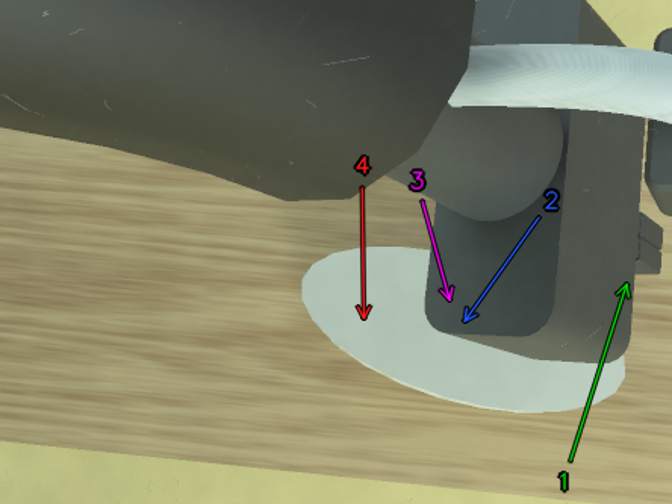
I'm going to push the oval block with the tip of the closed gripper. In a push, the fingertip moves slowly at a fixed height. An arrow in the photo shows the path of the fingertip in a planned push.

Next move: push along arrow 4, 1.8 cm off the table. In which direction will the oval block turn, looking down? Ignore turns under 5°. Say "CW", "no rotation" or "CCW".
CCW
